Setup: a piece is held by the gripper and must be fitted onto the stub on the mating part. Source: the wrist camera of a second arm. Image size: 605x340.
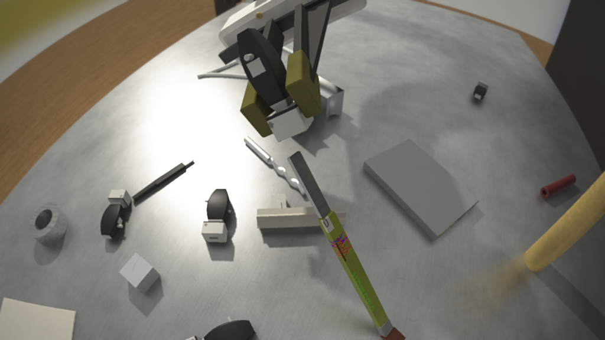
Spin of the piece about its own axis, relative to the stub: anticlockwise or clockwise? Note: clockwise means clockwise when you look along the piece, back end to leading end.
anticlockwise
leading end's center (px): (296, 130)
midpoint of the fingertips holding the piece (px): (280, 111)
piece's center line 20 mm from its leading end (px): (274, 86)
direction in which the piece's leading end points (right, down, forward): [0.44, 0.85, 0.30]
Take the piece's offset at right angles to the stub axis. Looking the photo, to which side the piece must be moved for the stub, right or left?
Left
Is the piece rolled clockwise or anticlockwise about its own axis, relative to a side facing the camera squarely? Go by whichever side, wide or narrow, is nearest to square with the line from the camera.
clockwise
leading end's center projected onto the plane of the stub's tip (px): (306, 148)
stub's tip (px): (292, 153)
